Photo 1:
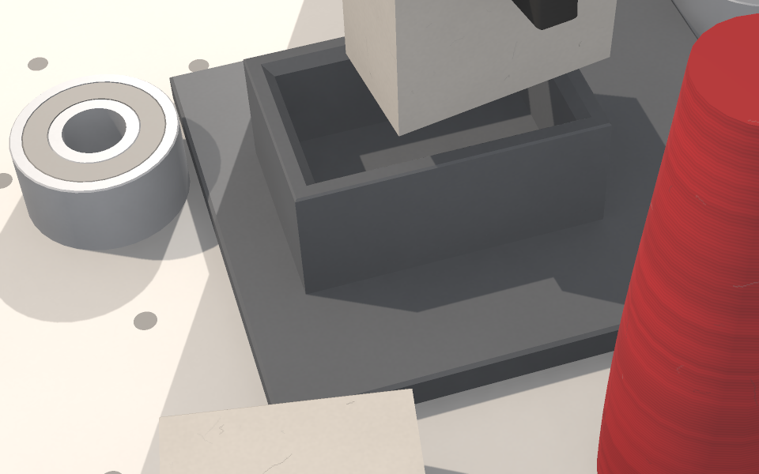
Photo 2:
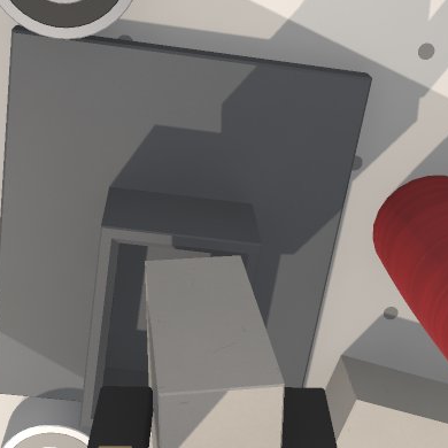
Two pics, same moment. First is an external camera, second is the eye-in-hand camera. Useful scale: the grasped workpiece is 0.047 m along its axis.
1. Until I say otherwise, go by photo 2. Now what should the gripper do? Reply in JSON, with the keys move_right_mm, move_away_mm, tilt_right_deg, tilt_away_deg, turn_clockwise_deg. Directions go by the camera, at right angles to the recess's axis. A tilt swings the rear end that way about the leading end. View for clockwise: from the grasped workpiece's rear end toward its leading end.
{"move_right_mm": -6.6, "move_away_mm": 8.0, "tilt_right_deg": -5, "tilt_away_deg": -1, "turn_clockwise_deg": 8}

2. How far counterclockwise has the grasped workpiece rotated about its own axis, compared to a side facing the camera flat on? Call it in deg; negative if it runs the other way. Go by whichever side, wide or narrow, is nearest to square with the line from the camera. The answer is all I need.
-9
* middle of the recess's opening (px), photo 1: (422,90)
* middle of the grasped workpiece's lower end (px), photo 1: (477,56)
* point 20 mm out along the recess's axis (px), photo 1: (420,6)
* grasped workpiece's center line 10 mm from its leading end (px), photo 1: (478,16)
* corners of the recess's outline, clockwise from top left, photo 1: (273,68), (520,12), (577,112), (314,175)
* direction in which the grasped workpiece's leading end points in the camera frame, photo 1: [0.03, 0.61, 0.79]
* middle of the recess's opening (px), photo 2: (166,339)
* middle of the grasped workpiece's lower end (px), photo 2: (193,334)
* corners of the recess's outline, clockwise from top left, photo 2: (118,246), (239,260), (210,424), (98,413)
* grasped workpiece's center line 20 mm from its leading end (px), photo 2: (203,387)
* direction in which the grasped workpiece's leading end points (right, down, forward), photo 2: [-0.12, -0.36, 0.93]
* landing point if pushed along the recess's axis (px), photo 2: (192,311)
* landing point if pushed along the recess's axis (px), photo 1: (476,98)

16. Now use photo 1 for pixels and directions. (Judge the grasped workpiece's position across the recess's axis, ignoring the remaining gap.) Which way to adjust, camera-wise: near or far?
Far.
